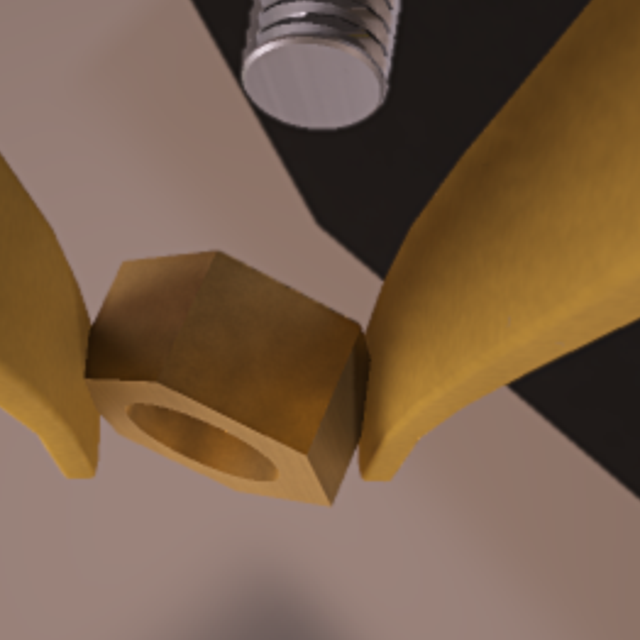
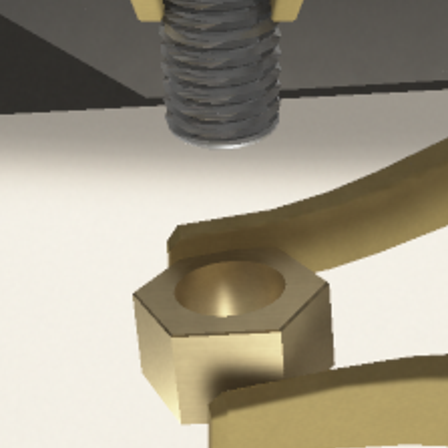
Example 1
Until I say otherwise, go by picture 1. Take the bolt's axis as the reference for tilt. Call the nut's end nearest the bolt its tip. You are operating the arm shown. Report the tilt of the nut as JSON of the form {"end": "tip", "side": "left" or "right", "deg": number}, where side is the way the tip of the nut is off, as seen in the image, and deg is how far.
{"end": "tip", "side": "right", "deg": 14}
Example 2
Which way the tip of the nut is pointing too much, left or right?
It points too much to the right.
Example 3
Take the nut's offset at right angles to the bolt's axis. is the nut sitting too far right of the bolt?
no
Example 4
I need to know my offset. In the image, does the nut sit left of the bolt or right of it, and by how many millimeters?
Left of it, 2 mm
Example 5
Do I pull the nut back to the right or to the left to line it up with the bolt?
right
